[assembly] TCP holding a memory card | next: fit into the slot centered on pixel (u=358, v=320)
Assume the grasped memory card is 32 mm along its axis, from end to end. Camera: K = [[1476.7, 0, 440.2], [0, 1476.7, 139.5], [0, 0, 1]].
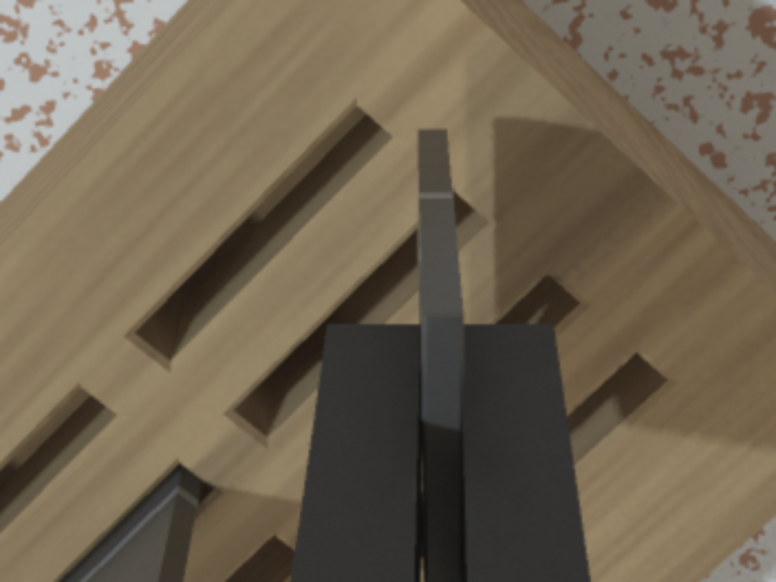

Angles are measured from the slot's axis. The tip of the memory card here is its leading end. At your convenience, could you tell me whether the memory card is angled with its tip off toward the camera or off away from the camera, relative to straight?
Away
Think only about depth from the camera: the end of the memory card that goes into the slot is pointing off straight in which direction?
Away from the camera
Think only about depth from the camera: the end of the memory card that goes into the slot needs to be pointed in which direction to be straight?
Toward the camera
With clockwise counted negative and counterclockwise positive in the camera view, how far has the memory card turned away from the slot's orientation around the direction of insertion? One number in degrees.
+44°
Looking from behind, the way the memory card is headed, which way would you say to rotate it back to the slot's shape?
Clockwise.
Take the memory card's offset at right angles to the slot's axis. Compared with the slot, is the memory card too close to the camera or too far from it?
Too close
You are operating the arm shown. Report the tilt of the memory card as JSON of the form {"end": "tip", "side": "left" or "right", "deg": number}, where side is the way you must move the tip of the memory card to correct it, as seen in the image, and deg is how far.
{"end": "tip", "side": "left", "deg": 2}
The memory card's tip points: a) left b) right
b
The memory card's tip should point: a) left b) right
a
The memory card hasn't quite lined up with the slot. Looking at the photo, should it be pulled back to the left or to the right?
It should be pulled back to the left.
